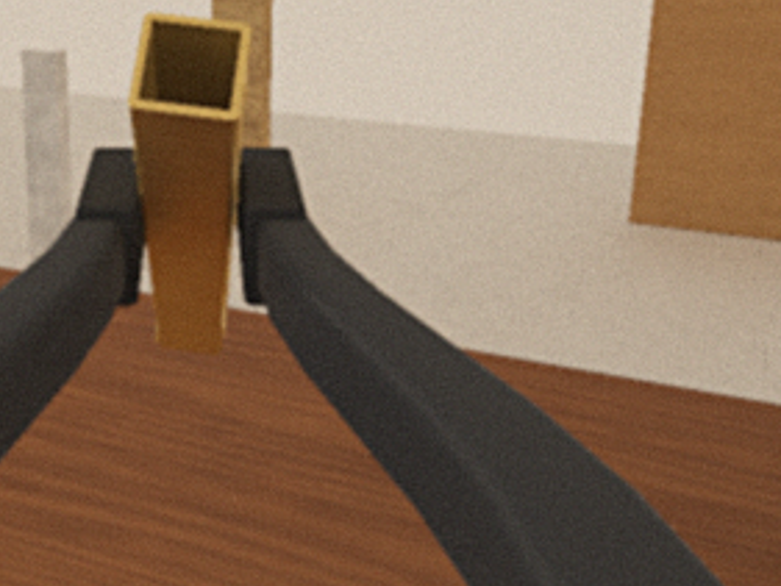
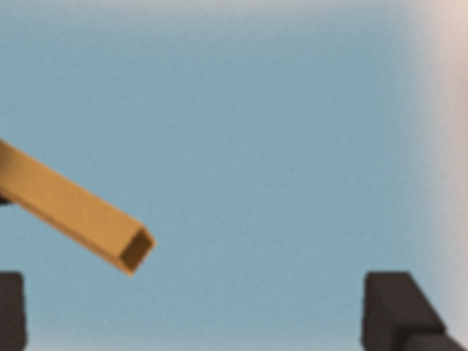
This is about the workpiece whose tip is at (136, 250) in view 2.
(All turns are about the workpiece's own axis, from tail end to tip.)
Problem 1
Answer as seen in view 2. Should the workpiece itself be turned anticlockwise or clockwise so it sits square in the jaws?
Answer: Clockwise
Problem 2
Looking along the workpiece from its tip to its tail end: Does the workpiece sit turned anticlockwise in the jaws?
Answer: Yes
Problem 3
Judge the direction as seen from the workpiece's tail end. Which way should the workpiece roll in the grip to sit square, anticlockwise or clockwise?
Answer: Anticlockwise
